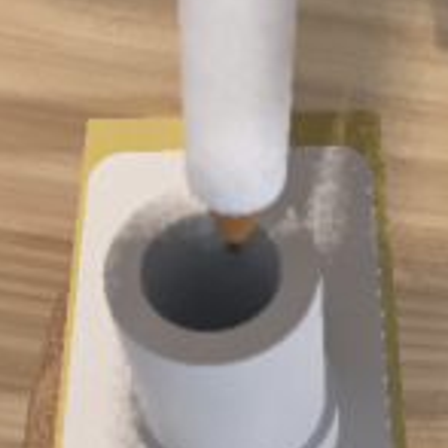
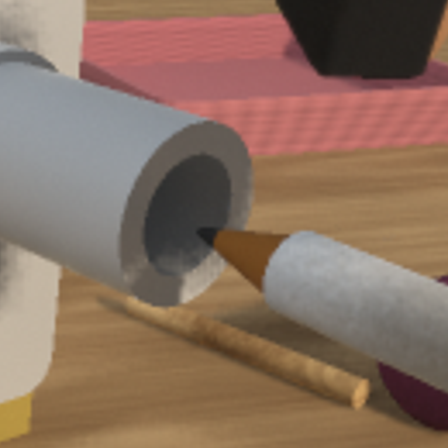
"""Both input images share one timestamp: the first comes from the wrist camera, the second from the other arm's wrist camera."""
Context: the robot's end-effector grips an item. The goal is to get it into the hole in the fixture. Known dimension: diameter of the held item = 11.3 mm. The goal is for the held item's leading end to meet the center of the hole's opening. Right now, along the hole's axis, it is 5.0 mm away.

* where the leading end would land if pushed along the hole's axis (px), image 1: [237, 268]
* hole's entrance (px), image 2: [188, 215]

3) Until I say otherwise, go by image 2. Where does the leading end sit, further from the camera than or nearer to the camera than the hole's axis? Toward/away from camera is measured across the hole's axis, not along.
nearer

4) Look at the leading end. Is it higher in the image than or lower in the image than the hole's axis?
lower

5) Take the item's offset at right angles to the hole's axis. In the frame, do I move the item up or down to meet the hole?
up
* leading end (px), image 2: [199, 231]
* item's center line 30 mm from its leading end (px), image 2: [381, 310]
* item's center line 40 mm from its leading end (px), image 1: [237, 36]
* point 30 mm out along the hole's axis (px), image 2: [375, 285]

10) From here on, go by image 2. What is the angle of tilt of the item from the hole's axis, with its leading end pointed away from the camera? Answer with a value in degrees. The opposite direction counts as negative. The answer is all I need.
4

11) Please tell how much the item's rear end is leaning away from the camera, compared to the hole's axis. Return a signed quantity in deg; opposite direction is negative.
-4
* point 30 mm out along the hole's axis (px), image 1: [186, 130]

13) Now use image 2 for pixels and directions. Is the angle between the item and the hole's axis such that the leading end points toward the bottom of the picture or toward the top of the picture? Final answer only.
up

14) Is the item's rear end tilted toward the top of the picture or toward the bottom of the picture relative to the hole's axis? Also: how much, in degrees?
down, 2°
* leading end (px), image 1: [234, 249]
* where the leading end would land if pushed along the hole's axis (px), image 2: [171, 220]
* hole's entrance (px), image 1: [210, 270]
